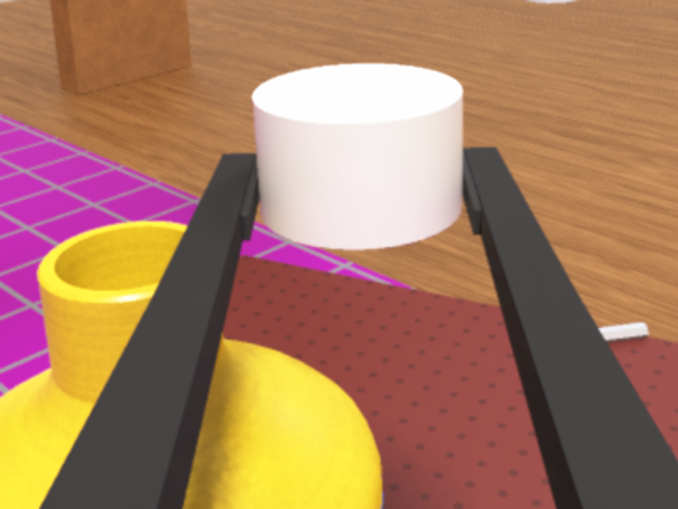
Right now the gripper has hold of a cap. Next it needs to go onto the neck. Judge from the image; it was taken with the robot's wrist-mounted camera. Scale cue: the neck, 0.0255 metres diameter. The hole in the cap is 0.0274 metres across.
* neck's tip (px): [128, 256]
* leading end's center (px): [361, 207]
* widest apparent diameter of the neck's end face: 173 px
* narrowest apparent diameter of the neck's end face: 72 px
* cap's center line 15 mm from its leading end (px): [358, 115]
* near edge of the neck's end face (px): [120, 296]
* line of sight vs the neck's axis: 65°
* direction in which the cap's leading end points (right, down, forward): [0.03, 0.96, 0.29]
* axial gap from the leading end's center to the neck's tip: 2 mm
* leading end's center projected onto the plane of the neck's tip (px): [361, 220]
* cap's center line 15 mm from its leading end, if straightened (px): [358, 116]
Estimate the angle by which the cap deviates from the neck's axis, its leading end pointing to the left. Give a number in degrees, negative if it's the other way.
0
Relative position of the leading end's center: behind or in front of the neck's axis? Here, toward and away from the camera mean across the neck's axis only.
behind
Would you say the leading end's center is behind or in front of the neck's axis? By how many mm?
behind, 5 mm
